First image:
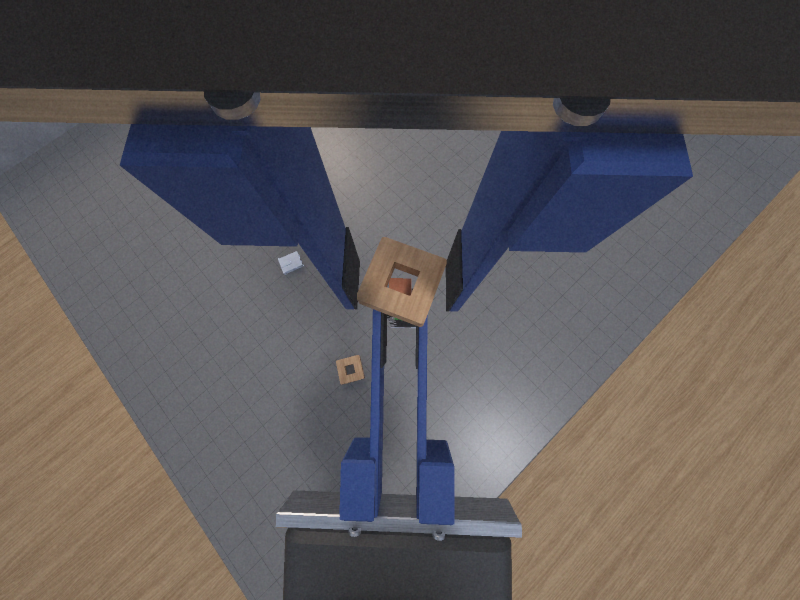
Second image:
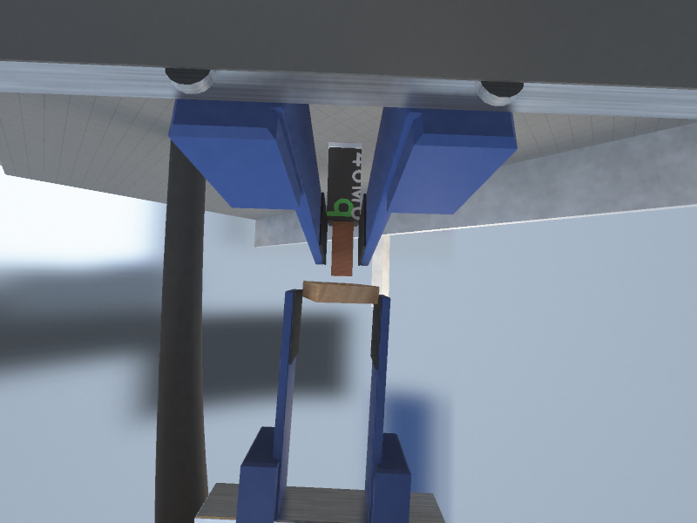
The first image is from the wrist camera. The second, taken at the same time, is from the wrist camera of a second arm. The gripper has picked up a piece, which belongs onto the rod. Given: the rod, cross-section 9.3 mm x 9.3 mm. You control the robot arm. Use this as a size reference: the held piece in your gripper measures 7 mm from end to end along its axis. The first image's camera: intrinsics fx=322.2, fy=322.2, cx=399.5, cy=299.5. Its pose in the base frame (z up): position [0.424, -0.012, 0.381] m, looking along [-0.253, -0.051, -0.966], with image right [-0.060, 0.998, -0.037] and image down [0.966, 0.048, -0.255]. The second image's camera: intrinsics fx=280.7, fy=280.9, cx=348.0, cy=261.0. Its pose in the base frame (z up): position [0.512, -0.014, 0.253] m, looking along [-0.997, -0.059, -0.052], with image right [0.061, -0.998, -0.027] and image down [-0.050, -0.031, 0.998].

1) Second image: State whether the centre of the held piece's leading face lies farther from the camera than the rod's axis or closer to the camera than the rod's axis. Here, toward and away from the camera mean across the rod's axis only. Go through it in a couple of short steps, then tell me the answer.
The second image: leading end at (339, 283), rod at (341, 276)
The first image: leading end at (402, 284), rod at (399, 288)
Let g be the gap along the axis, d the offset away from the second image's camera, and s the offset to the right in the second image
s ≈ -1.0 mm
In the second image it looks 3.3 mm out along the axis: 1.0 g + 0.02 d = 3.3
In the first image it looks 1.6 mm out along the axis: 0.27 g + 0.95 d + 0.16 s = 1.6
Solving: g = 3.3 mm, d = 0.9 mm
Answer: Farther
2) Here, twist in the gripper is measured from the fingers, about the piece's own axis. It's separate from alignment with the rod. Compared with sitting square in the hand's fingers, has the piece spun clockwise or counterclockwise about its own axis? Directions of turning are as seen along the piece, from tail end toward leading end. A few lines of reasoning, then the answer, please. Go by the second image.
Across its leading end, its midline runs from (309, 281) to (366, 284)
Square in the fingers, that would run from (308, 281) to (369, 285)
So it's rolled about 20° clockwise
Answer: Clockwise
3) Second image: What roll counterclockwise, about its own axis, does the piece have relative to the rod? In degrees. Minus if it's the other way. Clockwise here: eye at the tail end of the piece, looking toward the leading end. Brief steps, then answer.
Across its leading end, its midline runs from (309, 281) to (366, 284)
Matched to the rod, that would run from (308, 281) to (369, 285)
So it's rolled about 20° clockwise
Answer: -20
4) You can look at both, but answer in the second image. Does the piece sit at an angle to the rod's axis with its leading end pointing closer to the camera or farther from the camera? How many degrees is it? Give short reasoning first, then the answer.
If it were straight, the piece would be seen about 91° from end-on
It's seen about 91° from end-on
Its tail end leans 91 - 91 = 0°
Answer: 0 degrees
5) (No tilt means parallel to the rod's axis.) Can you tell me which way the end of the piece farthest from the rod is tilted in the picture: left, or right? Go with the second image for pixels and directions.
Left
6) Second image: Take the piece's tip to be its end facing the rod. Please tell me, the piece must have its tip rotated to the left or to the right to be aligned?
To the left.
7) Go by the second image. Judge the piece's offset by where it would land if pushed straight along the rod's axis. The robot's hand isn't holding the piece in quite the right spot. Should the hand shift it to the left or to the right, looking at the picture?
It should shift it to the right.
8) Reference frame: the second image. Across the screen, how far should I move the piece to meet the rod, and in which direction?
1.0 mm to the right
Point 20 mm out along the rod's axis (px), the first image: (397, 273)
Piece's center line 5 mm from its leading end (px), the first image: (402, 280)
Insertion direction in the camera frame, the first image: [0.04, 0.24, 0.97]
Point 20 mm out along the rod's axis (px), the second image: (340, 321)
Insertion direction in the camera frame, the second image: [0.02, -1.00, 0.07]
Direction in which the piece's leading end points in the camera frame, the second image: [0.06, -1.00, 0.05]
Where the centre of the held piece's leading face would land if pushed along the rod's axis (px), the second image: (339, 276)
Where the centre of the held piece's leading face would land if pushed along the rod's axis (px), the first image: (402, 286)
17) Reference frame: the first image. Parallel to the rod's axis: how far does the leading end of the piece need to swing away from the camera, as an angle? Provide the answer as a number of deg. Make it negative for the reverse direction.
1
